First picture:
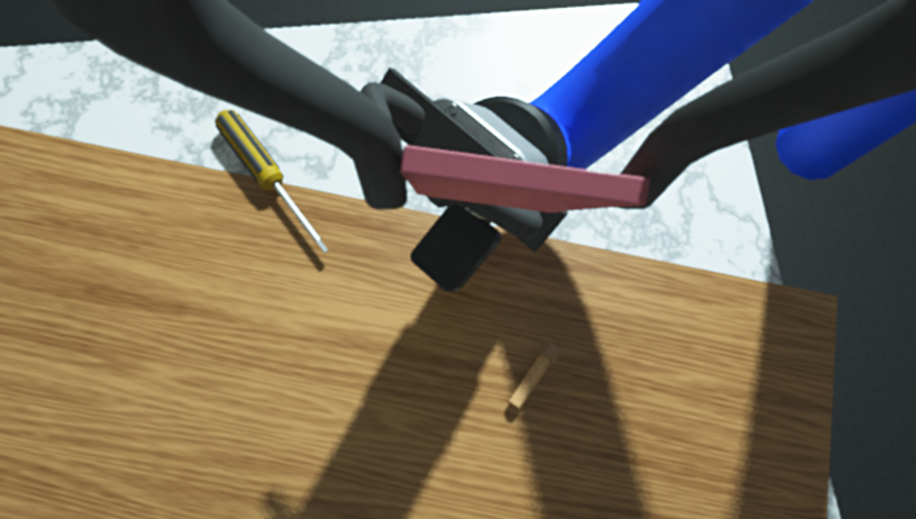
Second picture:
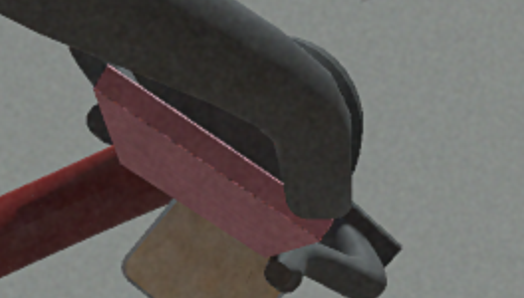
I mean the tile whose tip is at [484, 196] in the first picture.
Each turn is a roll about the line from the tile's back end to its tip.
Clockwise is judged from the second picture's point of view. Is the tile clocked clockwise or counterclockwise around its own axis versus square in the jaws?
Counterclockwise

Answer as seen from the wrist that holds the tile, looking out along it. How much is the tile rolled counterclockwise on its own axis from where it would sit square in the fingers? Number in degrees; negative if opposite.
-8
